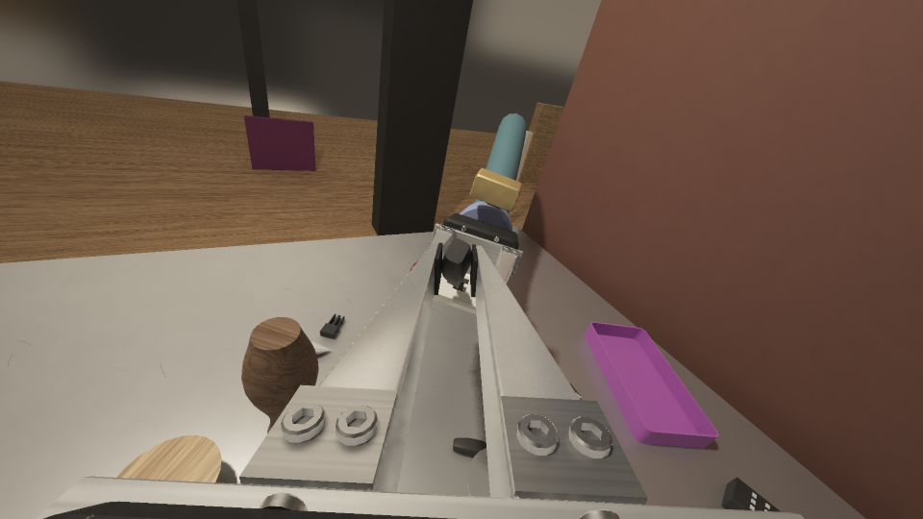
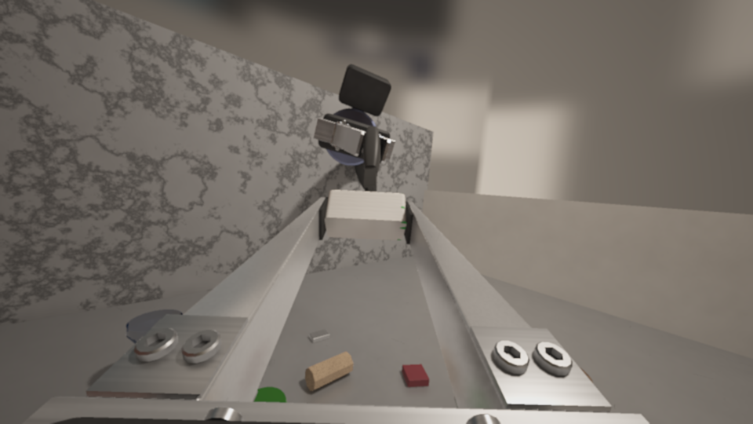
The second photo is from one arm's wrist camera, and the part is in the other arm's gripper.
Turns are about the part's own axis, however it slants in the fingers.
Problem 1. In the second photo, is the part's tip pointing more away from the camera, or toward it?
toward
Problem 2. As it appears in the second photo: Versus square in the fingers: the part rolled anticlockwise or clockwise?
anticlockwise
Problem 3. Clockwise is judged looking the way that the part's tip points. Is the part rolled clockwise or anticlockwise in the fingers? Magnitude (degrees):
clockwise, 23°
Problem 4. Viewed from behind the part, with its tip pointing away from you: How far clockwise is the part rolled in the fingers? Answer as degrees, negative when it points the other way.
23
